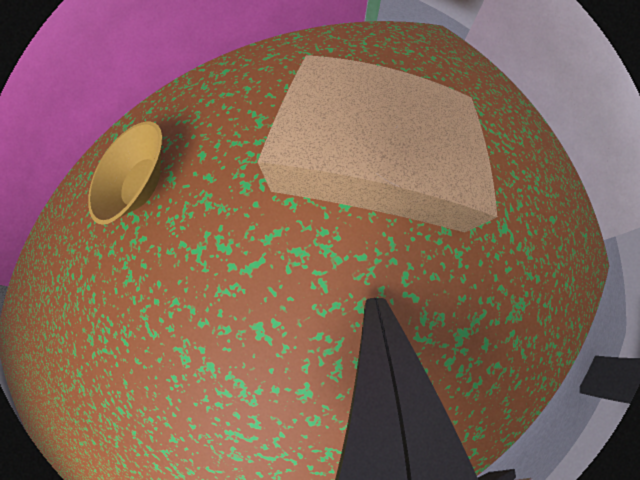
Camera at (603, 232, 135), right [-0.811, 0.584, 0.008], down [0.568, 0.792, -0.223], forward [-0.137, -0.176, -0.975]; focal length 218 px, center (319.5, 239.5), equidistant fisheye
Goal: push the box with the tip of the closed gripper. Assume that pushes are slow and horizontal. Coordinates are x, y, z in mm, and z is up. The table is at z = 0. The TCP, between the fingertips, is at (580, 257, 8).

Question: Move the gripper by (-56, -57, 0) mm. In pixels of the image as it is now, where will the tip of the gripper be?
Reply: (384, 179)

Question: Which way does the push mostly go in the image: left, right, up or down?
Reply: up

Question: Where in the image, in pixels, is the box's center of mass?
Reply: (388, 129)

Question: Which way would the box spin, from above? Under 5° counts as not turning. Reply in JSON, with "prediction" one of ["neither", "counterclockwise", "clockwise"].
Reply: {"prediction": "neither"}

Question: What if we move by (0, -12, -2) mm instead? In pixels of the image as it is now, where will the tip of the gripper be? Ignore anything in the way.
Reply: (362, 284)

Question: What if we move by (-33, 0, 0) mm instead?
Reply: (414, 266)

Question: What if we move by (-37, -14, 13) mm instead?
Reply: (413, 240)

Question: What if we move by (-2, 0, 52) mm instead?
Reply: (414, 302)

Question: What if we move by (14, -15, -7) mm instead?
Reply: (340, 293)
